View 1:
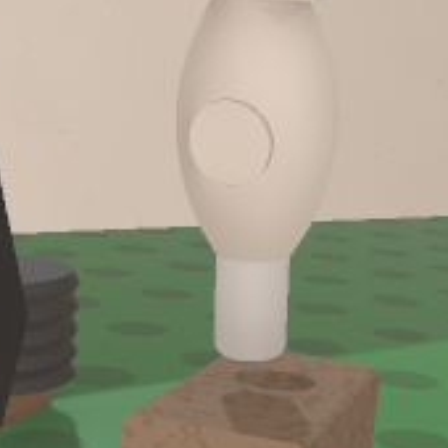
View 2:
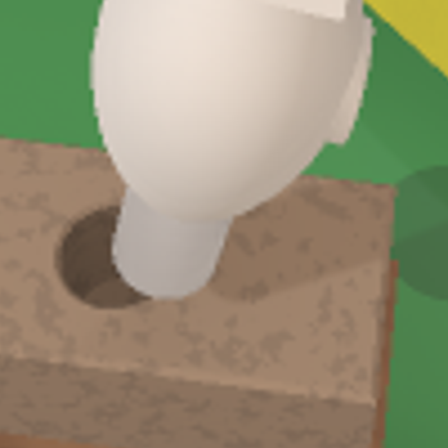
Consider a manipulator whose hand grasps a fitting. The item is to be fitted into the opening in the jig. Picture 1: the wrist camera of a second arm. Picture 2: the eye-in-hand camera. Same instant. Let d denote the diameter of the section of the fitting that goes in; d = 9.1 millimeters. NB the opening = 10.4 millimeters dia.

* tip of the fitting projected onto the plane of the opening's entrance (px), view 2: [166, 282]
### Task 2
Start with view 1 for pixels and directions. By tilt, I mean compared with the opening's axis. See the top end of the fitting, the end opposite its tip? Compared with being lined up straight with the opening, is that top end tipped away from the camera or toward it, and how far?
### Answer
Toward the camera, 11 degrees.
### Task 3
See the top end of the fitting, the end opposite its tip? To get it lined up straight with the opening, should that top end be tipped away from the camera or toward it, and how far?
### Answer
Away from the camera, 11 degrees.
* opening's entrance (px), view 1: [275, 378]
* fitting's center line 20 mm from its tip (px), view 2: [205, 120]
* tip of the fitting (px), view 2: [164, 252]
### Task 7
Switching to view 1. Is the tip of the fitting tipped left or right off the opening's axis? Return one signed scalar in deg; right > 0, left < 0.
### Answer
2
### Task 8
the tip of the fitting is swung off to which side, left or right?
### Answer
right
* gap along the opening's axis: 5.0 mm
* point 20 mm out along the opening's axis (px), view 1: [288, 228]
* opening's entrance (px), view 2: [116, 252]
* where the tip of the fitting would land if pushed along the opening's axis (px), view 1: [246, 384]
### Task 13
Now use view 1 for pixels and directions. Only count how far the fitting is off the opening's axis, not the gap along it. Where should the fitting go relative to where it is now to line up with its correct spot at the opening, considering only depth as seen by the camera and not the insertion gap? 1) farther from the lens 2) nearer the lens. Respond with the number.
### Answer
1
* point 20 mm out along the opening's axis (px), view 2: [102, 121]
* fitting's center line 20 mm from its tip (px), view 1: [254, 196]
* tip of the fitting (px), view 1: [249, 346]
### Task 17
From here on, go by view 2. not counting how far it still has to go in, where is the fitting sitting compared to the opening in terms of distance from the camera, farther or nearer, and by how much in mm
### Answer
nearer, 3.6 mm
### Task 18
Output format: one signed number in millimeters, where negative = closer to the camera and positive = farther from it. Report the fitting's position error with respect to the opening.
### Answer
-3.6
